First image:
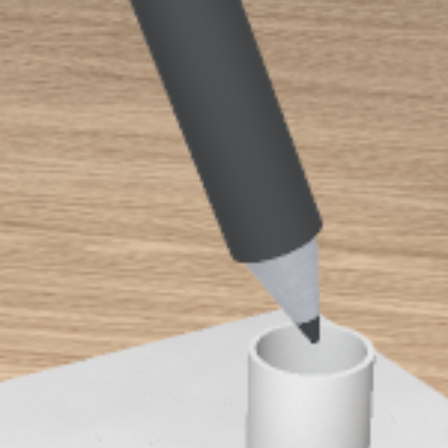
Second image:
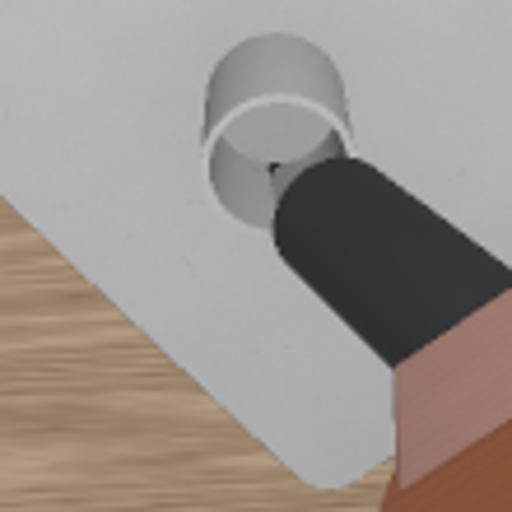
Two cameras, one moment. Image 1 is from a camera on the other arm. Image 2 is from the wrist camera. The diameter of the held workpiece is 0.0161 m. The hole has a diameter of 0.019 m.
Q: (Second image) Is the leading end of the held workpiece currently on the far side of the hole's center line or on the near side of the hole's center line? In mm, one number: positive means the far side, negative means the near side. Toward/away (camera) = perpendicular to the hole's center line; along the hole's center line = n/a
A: -1
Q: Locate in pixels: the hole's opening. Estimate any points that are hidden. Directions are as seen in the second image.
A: (278, 168)
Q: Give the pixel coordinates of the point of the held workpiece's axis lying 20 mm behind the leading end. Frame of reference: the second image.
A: (334, 219)
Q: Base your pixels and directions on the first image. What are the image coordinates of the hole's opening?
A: (311, 349)
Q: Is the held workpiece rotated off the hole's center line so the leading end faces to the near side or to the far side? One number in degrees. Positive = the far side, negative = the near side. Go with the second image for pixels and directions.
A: 1.0
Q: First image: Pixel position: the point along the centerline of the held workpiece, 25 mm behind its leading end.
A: (265, 210)
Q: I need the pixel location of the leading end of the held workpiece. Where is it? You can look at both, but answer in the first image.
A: (315, 341)
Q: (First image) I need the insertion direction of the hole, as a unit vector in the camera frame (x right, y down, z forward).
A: [-0.03, 0.91, 0.40]
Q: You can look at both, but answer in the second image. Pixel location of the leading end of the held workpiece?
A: (273, 167)
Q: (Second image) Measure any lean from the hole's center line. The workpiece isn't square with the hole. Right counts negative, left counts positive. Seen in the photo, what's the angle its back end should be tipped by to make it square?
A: 20.8°
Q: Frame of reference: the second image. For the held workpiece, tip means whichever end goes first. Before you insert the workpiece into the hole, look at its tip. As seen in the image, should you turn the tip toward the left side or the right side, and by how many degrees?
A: The right side, 20.8 degrees
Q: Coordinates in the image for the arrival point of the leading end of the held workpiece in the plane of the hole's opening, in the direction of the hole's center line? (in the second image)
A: (273, 161)
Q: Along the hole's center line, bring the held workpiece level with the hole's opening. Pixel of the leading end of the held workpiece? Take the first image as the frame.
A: (315, 352)
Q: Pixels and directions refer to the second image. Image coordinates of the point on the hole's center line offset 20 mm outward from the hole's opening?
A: (282, 230)
